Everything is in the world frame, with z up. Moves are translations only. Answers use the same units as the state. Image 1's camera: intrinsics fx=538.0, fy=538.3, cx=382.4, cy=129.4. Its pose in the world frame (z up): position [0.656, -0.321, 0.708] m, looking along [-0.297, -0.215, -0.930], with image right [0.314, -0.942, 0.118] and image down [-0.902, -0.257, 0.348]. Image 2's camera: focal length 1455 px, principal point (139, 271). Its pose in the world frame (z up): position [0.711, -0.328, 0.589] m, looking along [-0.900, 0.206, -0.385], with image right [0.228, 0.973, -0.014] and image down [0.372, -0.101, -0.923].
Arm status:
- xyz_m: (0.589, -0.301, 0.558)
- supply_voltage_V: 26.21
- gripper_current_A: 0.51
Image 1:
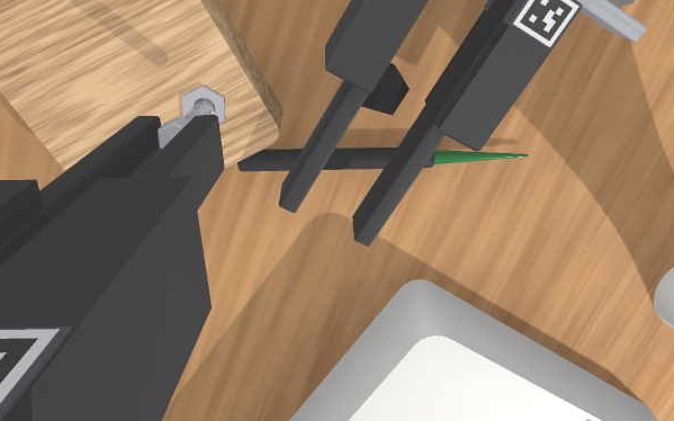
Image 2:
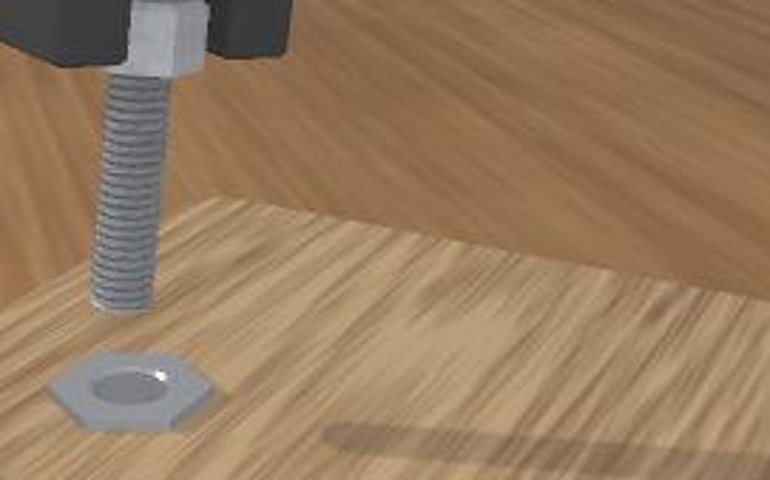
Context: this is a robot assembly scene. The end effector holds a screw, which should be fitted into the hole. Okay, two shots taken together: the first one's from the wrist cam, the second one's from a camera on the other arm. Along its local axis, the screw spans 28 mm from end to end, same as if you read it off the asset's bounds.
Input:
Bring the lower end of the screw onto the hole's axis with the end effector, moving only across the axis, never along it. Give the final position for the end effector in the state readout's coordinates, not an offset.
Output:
(0.585, -0.299, 0.558)
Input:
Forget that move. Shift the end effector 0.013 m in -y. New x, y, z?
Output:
(0.589, -0.314, 0.558)
